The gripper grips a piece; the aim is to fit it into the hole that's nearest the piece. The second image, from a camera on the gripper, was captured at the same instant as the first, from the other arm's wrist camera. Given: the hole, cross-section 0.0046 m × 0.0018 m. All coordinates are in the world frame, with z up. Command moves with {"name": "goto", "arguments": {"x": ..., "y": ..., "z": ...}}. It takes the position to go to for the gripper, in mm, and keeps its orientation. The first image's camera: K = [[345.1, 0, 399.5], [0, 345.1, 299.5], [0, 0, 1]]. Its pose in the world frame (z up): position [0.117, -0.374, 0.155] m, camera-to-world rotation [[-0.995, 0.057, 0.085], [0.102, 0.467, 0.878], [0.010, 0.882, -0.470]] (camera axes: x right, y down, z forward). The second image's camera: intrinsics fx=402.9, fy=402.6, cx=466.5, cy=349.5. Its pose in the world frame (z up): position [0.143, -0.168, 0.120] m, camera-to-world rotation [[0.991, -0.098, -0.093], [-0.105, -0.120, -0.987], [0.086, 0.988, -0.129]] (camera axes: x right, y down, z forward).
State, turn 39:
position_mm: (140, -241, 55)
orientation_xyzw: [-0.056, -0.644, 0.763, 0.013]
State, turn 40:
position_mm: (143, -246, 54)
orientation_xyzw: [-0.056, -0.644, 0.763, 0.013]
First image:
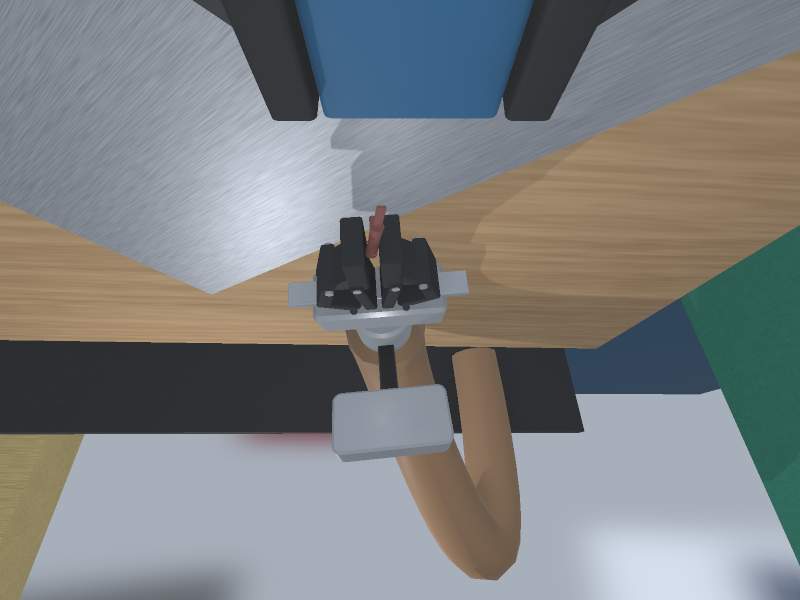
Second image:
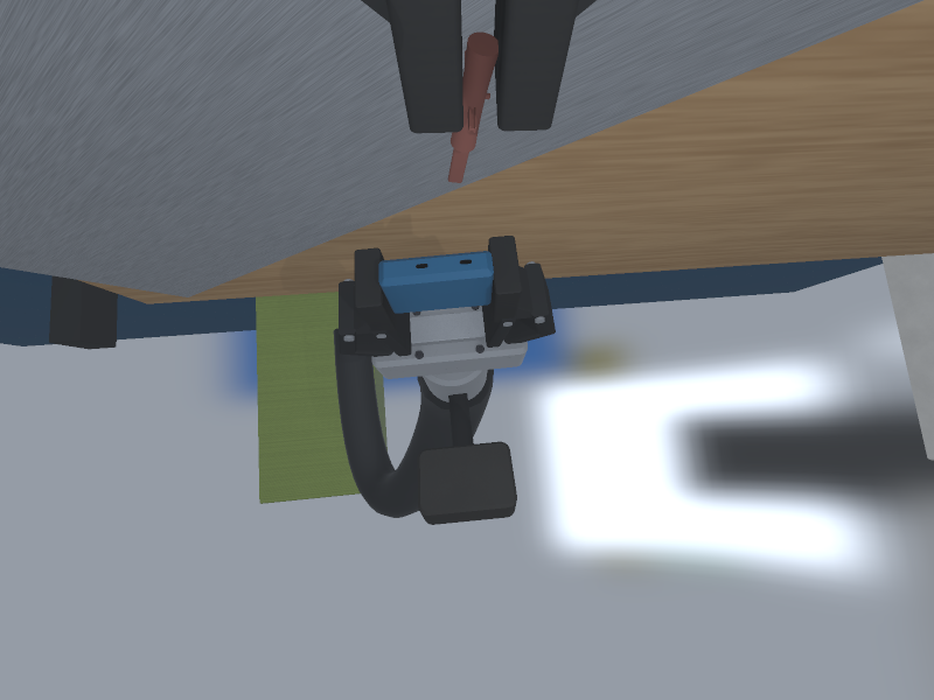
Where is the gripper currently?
(143, -246, 54)
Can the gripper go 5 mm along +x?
{"name": "goto", "arguments": {"x": 148, "y": -246, "z": 54}}
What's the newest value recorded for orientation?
[-0.056, -0.644, 0.763, 0.013]
